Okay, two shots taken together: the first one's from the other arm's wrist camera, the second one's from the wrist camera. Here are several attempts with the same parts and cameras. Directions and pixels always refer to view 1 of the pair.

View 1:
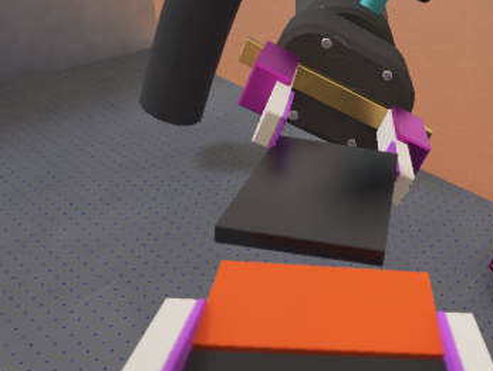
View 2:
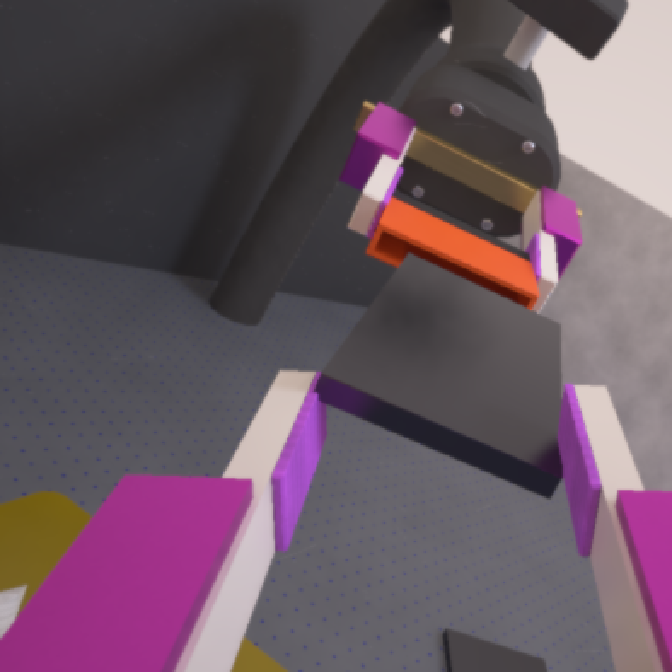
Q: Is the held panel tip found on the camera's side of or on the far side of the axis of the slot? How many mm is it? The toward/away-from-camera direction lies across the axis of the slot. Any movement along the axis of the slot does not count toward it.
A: camera's side, 1.8 mm

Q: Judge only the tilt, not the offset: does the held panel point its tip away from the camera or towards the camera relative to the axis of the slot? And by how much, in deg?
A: towards, 0.8°

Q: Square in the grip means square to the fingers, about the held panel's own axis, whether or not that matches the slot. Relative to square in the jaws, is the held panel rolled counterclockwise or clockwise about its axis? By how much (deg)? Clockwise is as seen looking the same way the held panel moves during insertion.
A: clockwise, 20.3°

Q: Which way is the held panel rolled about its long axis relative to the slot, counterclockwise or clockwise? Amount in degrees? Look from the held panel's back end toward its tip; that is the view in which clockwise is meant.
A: counterclockwise, 1.4°

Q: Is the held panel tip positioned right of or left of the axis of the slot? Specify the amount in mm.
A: left, 8.2 mm

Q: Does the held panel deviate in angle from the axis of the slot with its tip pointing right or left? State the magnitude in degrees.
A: left, 6.8°
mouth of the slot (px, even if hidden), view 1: [326, 282]

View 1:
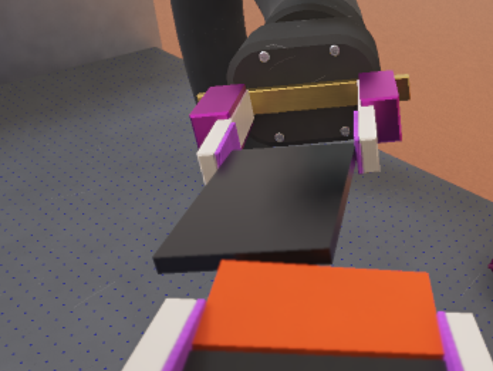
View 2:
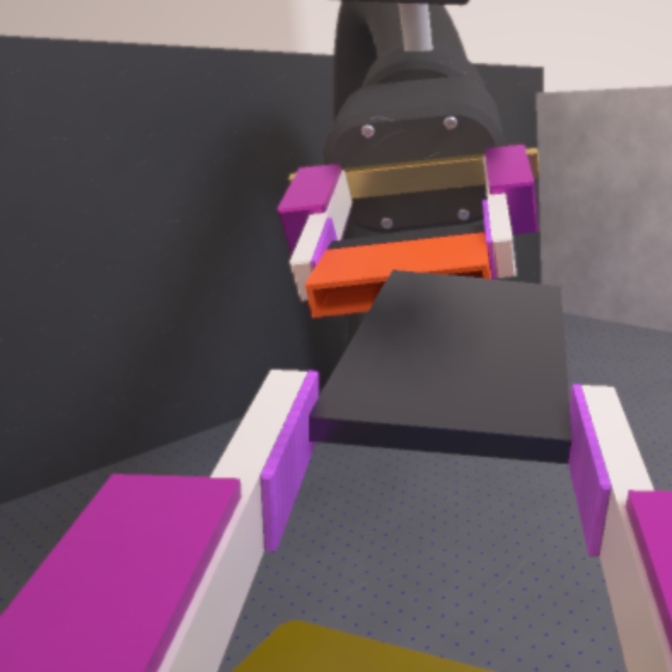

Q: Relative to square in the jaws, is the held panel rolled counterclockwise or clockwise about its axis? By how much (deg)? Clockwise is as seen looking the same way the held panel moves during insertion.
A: 0.0°

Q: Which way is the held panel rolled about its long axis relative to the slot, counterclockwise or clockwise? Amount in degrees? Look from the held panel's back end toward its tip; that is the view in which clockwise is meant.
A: clockwise, 11.2°

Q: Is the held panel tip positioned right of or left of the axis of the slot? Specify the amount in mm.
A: left, 22.8 mm

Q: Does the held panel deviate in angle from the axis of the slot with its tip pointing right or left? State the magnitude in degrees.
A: left, 5.3°
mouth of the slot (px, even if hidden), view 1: [326, 282]

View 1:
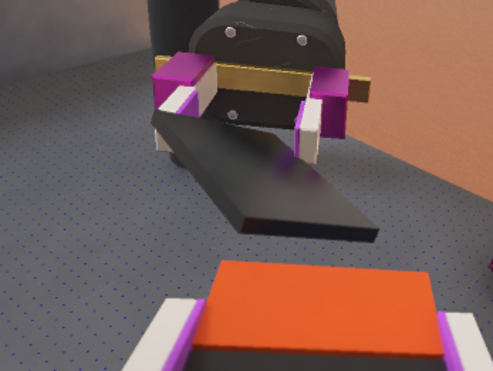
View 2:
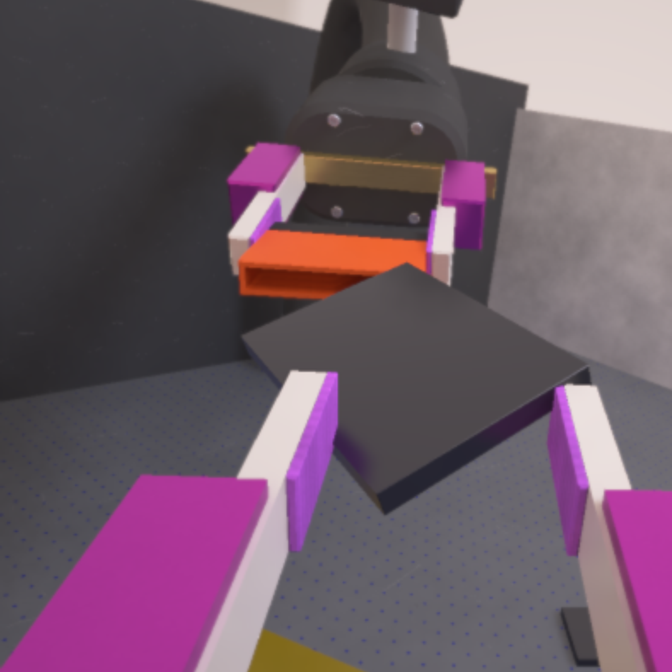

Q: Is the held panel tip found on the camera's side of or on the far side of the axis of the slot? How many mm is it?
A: camera's side, 2.5 mm

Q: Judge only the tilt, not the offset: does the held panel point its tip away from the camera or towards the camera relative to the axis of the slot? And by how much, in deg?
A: away, 2.4°

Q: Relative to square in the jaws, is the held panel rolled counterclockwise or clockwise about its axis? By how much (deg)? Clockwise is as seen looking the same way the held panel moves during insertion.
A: counterclockwise, 19.2°

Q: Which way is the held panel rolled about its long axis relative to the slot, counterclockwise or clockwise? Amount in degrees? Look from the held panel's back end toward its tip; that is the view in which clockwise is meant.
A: counterclockwise, 18.3°

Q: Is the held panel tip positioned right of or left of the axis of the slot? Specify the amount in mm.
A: left, 4.1 mm

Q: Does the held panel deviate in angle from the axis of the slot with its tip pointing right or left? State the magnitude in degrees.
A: right, 31.5°
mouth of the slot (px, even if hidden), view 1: [326, 282]

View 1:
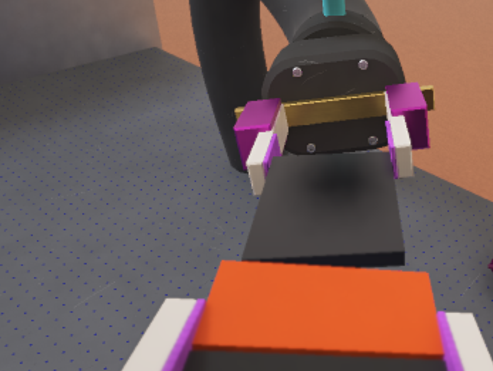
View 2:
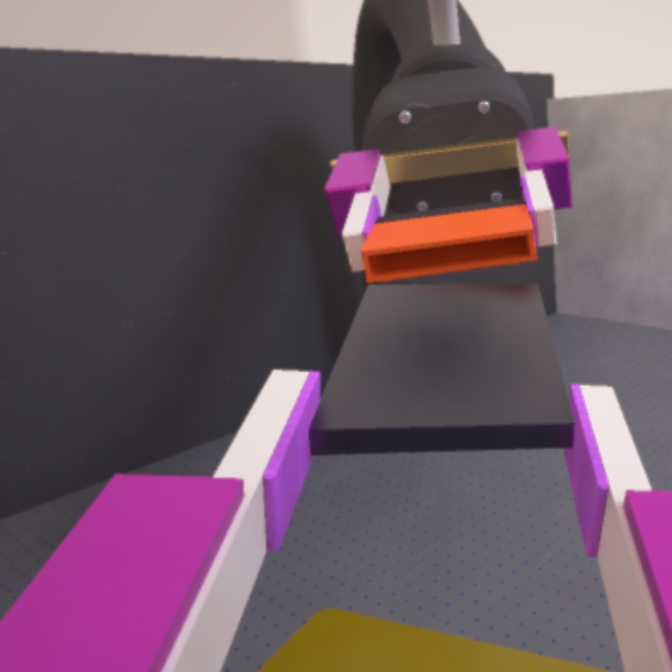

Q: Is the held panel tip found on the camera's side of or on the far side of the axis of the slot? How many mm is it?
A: far side, 5.7 mm

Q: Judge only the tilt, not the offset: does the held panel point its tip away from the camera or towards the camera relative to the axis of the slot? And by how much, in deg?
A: 0.0°

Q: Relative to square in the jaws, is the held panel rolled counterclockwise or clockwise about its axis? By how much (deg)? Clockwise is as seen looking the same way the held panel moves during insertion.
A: counterclockwise, 4.5°

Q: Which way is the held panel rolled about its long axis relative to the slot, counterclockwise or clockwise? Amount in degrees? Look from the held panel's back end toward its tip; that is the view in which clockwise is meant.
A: clockwise, 7.9°

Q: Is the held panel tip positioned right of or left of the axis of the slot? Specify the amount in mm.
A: left, 0.9 mm

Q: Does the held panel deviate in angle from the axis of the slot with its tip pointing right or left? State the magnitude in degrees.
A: 0.0°
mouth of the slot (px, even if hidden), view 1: [326, 282]
